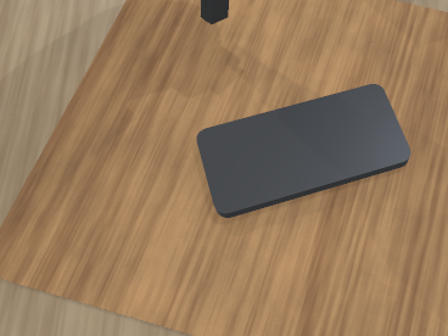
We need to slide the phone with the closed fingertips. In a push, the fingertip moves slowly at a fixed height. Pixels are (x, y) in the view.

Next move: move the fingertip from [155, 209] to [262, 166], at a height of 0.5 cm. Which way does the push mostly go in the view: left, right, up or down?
right

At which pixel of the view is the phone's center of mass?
[303, 147]

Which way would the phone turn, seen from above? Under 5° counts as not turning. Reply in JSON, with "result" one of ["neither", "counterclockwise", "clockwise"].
{"result": "neither"}
